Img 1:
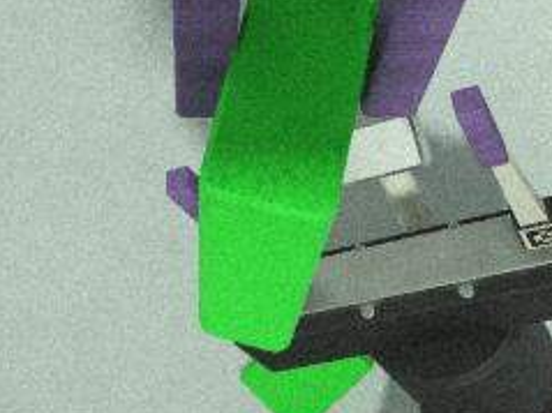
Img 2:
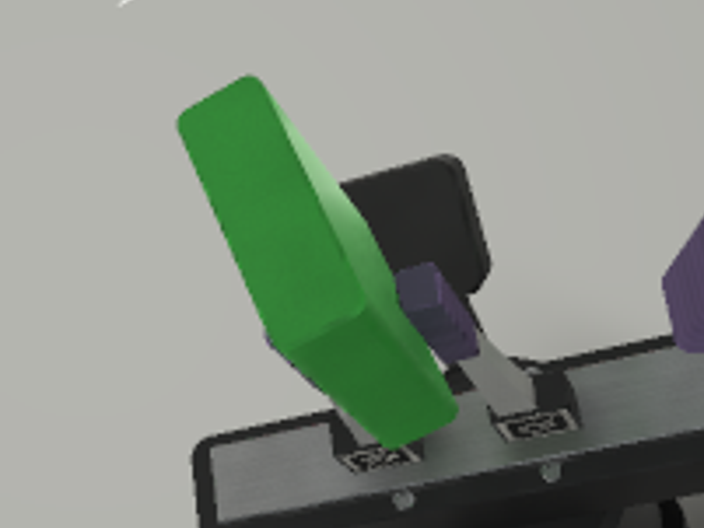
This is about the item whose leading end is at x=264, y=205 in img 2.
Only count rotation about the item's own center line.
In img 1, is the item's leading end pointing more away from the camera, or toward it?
Away

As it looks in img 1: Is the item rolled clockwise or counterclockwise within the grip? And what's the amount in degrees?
Clockwise, 15 deg

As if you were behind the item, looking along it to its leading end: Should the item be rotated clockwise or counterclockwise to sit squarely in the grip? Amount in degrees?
Counterclockwise, 15 deg
